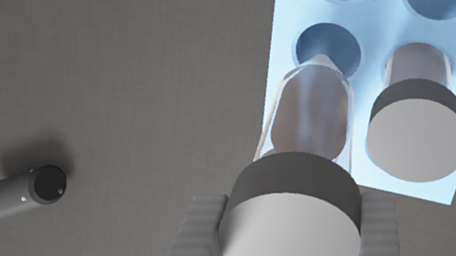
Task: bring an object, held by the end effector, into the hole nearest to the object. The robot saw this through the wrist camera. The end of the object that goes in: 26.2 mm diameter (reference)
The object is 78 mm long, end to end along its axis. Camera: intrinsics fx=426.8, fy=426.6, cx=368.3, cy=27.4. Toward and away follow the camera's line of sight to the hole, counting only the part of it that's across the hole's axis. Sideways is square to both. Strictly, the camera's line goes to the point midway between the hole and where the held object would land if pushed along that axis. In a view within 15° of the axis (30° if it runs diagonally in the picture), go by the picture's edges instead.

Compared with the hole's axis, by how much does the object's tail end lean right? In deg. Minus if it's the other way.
8

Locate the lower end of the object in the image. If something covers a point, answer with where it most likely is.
(321, 61)

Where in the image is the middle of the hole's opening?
(327, 54)

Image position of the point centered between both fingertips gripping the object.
(296, 208)

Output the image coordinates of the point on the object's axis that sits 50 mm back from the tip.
(305, 153)

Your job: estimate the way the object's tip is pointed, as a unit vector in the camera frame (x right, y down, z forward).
[-0.01, -0.45, 0.90]

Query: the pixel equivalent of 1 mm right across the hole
2.5

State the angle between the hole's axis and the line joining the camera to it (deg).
29°

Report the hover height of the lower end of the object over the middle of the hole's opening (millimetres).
8 mm

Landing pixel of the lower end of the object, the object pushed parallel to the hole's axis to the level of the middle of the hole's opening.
(325, 52)

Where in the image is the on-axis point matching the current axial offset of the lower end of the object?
(323, 64)
